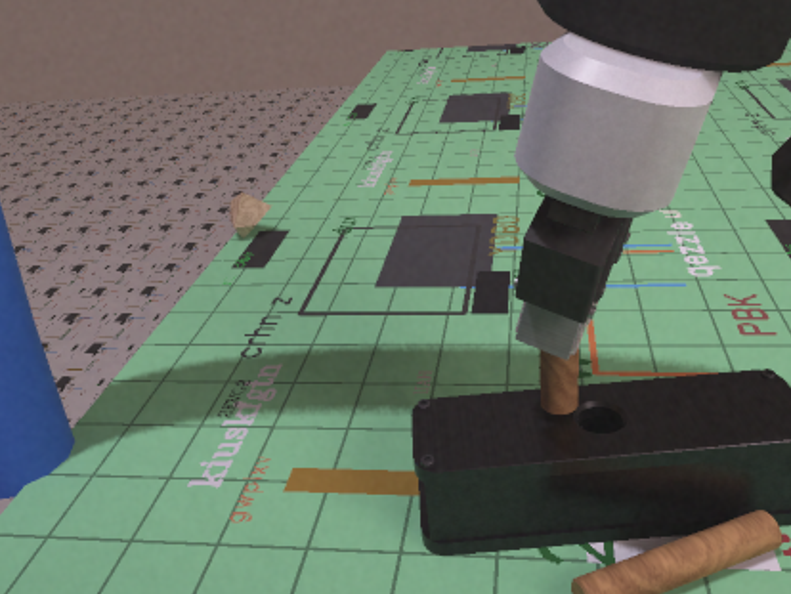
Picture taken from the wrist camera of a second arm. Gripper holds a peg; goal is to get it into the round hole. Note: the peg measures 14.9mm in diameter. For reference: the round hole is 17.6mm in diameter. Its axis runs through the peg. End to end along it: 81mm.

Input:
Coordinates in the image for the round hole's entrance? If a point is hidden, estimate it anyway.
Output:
[600, 416]

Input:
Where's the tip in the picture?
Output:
[559, 404]

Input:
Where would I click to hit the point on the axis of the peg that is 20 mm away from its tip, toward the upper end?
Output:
[559, 363]

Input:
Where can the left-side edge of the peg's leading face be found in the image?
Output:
[542, 404]

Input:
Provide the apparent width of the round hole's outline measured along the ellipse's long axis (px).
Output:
46 px

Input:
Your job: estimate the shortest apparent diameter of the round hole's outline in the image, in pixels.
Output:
27 px

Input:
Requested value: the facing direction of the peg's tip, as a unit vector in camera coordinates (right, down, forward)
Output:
[0.08, 0.88, 0.46]

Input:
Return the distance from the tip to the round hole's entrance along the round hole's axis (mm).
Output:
1.2 mm

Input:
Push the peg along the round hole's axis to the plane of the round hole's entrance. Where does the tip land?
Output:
[559, 407]

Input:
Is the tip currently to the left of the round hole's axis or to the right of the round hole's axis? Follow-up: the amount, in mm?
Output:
left, 16.1 mm

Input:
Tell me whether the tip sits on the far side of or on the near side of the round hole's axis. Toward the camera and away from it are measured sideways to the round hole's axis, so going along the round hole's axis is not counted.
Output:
far side

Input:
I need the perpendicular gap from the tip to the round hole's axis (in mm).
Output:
16.8 mm
